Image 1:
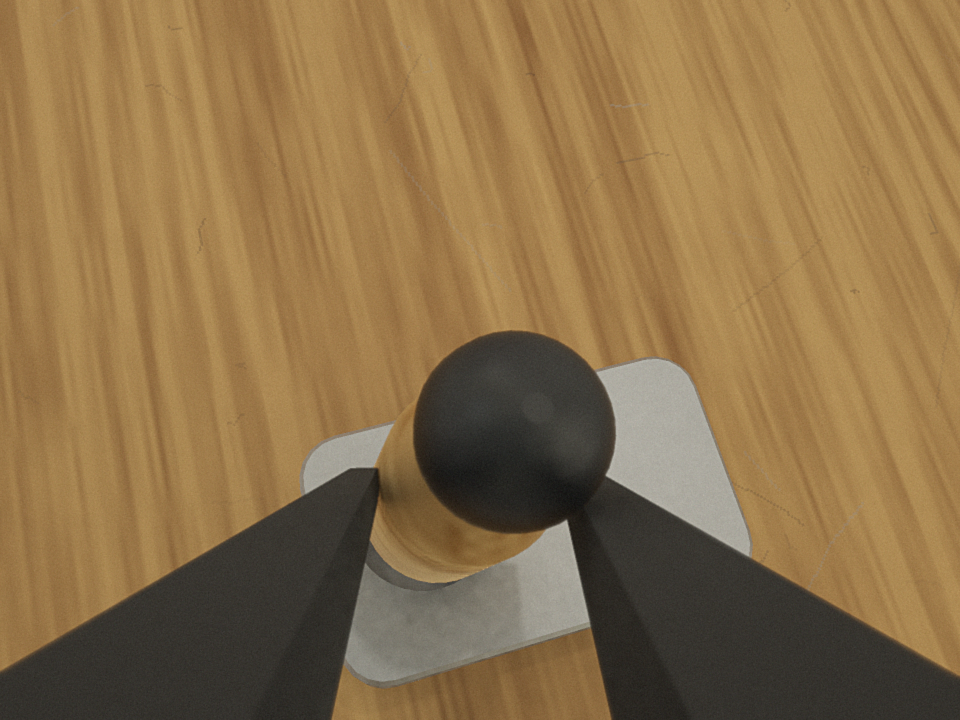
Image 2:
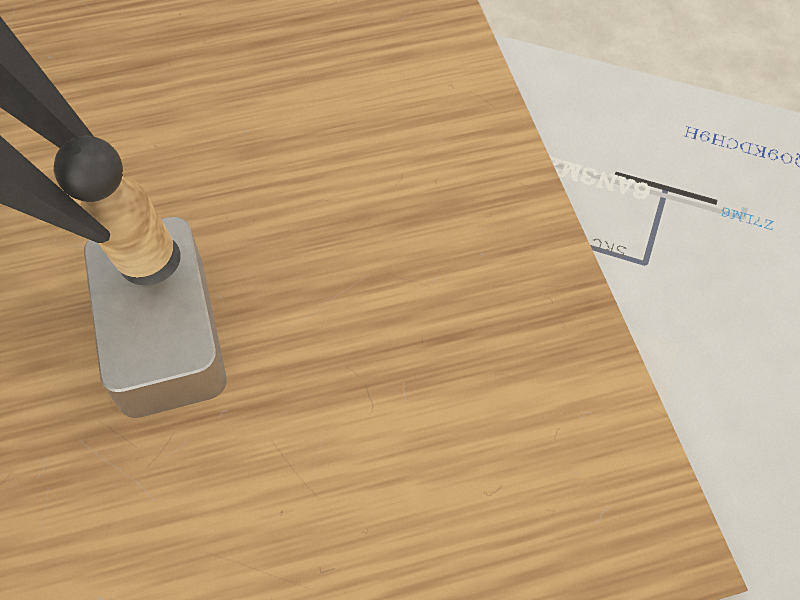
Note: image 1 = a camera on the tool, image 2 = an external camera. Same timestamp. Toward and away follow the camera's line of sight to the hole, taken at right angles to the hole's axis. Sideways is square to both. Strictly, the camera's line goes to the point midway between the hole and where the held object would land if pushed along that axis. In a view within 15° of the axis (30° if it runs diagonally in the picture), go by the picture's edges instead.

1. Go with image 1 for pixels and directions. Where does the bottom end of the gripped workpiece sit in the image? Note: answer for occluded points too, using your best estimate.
[437, 507]
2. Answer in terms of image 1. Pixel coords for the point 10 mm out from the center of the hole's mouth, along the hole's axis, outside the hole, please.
[424, 506]
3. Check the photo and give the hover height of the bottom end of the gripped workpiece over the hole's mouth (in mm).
10
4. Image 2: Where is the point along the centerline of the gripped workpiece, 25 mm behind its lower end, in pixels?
[121, 218]
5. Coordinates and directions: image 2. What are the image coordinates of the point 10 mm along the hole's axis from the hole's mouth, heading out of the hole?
[143, 245]
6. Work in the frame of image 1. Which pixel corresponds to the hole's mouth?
[422, 517]
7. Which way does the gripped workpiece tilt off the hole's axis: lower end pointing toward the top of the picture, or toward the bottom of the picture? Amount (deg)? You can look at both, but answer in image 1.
3° up
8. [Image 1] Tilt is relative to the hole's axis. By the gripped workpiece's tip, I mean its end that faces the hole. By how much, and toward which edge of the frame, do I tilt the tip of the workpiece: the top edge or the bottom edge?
3° toward the bottom edge
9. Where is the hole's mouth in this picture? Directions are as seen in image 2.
[149, 259]
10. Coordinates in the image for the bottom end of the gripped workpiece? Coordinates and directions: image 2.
[142, 250]
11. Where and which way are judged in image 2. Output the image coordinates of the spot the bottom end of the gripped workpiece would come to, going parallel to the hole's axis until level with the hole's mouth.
[148, 263]
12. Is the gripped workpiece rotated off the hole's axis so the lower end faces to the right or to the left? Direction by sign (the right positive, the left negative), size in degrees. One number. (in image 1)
-6
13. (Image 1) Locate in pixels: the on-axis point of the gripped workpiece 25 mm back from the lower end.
[462, 482]
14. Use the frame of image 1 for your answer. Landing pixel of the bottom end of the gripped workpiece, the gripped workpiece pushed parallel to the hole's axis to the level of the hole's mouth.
[434, 517]
